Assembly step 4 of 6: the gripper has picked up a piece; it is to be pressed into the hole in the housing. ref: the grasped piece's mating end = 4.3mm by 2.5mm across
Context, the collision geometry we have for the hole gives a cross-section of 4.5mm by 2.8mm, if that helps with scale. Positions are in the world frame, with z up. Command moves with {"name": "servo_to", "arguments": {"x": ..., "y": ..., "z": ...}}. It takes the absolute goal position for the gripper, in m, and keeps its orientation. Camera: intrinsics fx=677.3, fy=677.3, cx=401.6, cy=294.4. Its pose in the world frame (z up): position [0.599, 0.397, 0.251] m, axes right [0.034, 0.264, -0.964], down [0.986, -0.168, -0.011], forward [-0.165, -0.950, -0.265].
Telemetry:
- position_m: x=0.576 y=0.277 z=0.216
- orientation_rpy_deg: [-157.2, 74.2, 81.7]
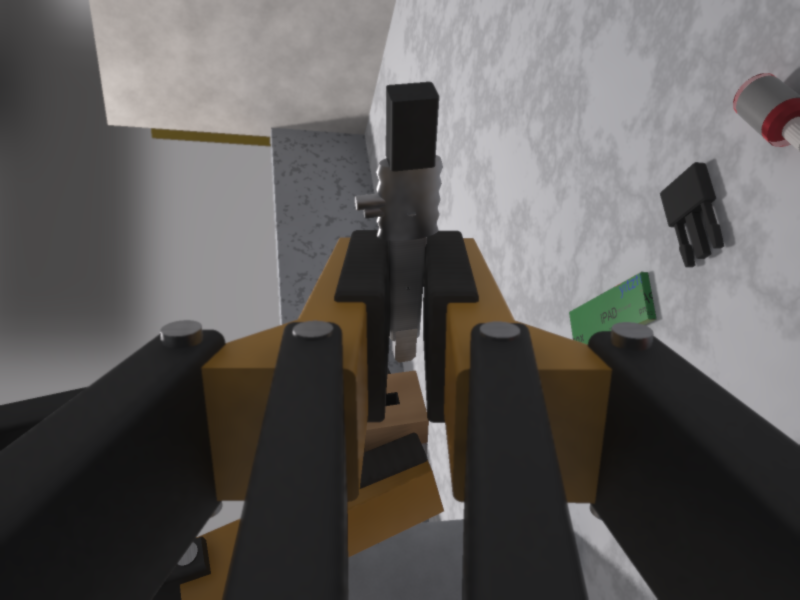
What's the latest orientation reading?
[-157.2, 74.2, 81.7]
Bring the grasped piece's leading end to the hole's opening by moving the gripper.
{"name": "servo_to", "arguments": {"x": 0.584, "y": 0.271, "z": 0.218}}
